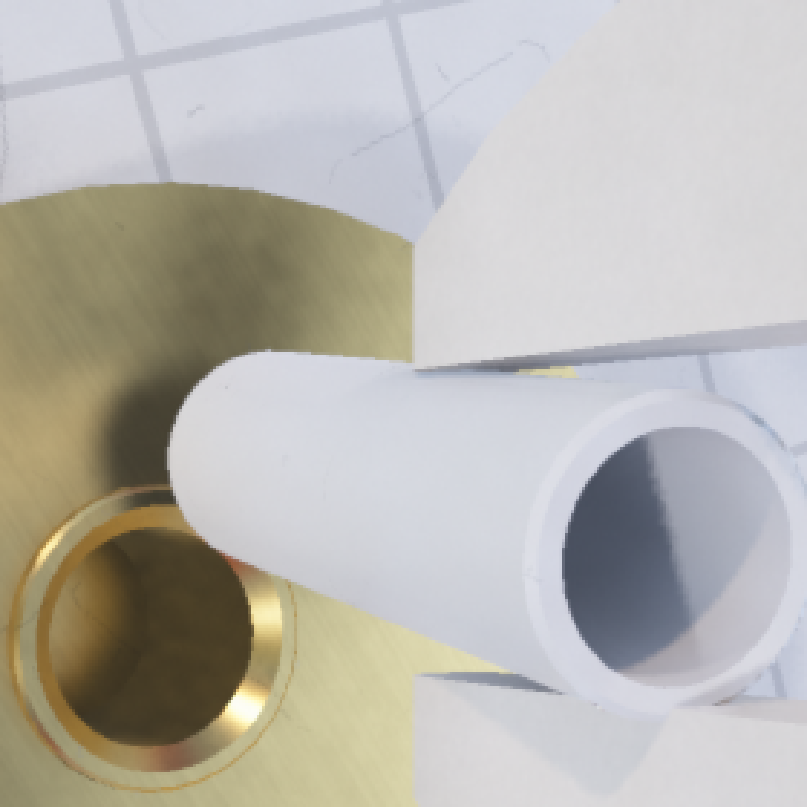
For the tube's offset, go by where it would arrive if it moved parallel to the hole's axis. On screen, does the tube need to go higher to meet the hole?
No
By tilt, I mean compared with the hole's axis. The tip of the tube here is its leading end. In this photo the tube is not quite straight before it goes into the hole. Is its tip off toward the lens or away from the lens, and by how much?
Away from the lens, 9°
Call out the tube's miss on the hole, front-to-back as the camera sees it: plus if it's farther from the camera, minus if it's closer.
+5.2 mm
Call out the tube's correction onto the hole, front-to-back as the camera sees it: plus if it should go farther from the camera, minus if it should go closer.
-5.2 mm
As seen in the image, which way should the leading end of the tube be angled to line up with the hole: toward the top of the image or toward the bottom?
bottom
